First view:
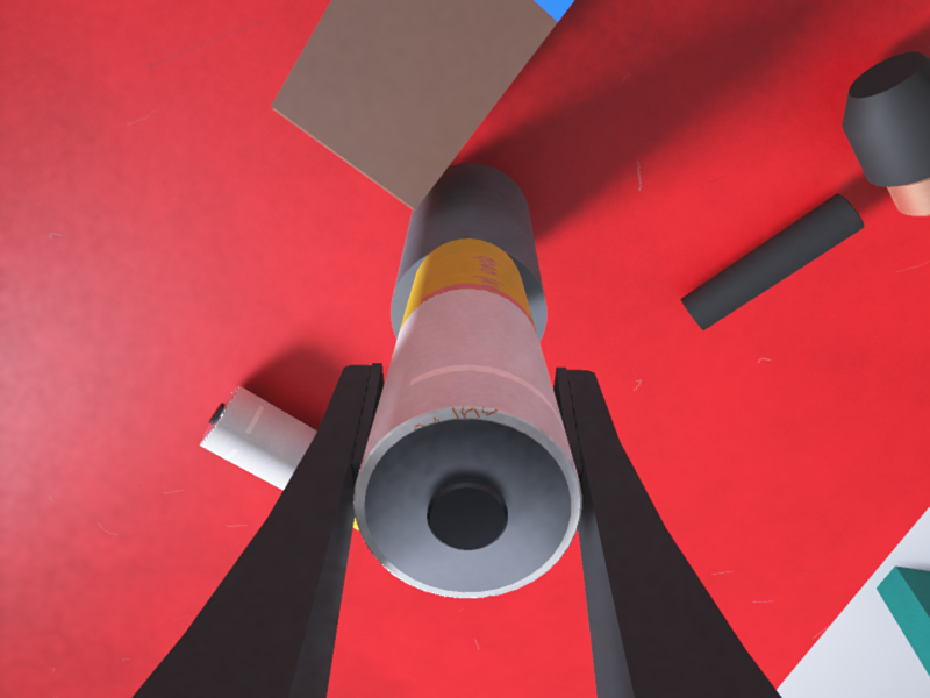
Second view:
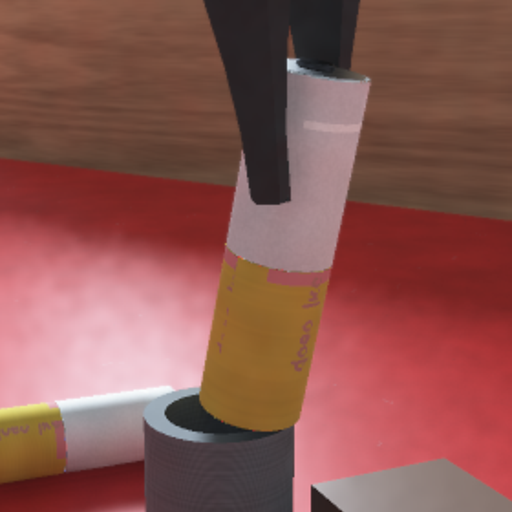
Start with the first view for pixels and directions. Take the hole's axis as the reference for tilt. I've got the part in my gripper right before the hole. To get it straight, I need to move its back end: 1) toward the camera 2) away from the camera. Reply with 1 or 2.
2
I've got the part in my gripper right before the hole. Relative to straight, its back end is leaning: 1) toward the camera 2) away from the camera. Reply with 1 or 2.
1
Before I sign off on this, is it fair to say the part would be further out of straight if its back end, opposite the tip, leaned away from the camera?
No
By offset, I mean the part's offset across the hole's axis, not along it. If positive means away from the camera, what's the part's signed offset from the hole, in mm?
-7.0 mm
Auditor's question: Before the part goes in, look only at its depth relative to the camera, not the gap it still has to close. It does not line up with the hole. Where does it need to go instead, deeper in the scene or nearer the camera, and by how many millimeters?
Deeper in the scene, 7.0 mm
